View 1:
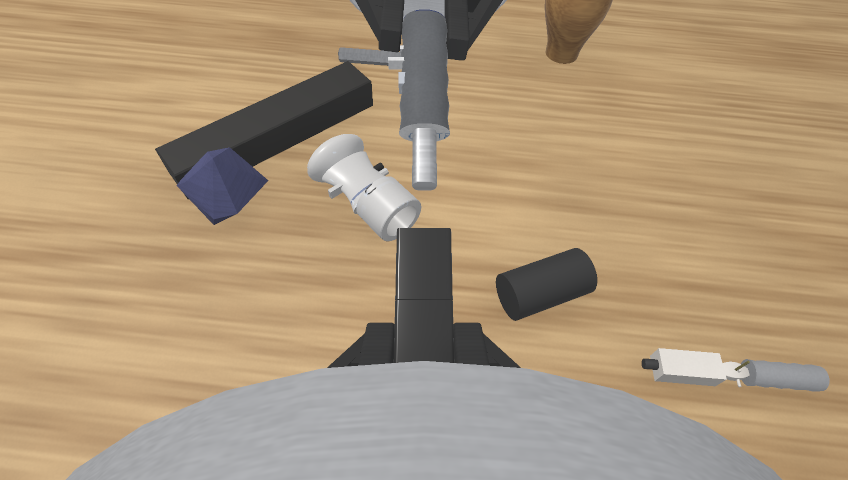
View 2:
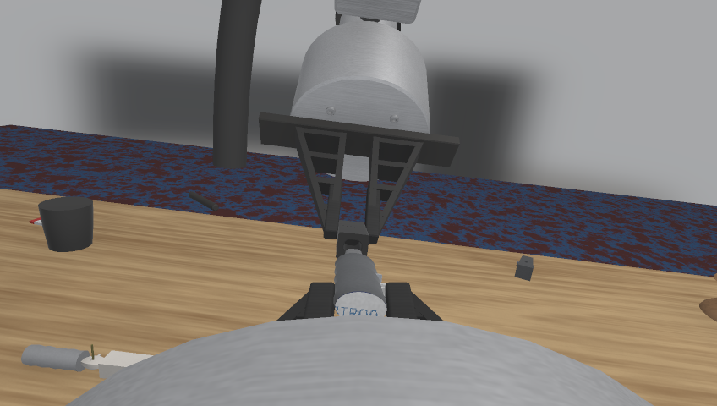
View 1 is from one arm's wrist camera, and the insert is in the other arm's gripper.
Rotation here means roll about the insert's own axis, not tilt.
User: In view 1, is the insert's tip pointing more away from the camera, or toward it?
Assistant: toward
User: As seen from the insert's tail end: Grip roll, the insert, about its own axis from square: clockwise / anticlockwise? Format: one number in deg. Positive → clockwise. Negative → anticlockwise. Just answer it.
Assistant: 6.9
